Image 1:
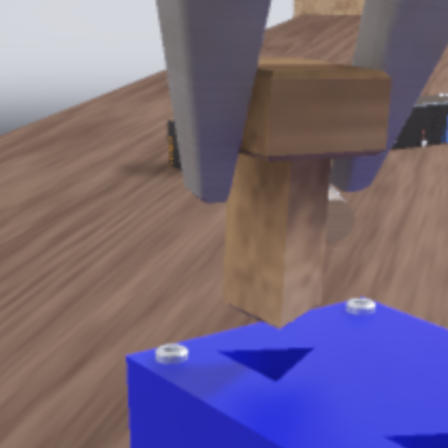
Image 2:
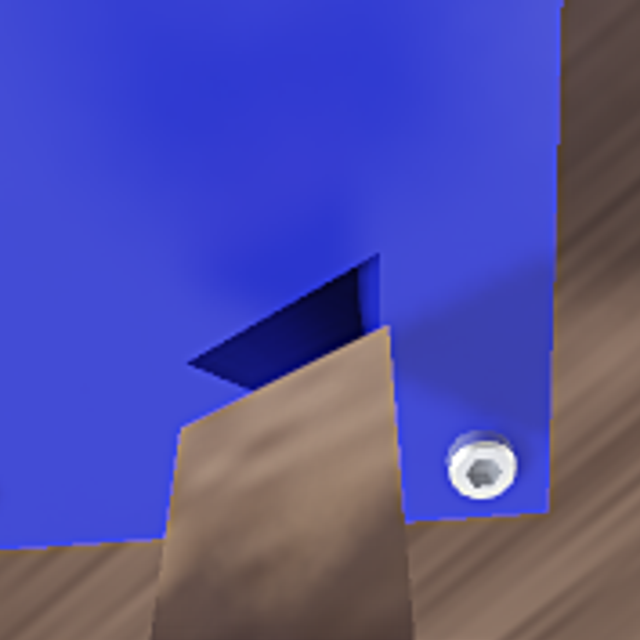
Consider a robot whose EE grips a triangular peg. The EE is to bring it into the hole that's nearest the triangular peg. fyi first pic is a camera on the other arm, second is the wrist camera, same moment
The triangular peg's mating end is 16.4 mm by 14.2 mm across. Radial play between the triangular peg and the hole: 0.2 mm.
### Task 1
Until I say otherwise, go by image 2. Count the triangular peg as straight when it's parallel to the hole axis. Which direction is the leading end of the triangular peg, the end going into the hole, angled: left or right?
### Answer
right

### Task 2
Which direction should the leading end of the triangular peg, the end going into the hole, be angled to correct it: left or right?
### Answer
left

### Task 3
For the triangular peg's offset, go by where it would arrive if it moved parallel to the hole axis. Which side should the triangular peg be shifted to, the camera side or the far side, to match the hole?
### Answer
The far side, 1.0 mm.

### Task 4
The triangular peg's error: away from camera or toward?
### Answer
Toward the camera.

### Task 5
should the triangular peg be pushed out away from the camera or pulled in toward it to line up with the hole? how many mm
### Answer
pushed out away from the camera, 1.0 mm
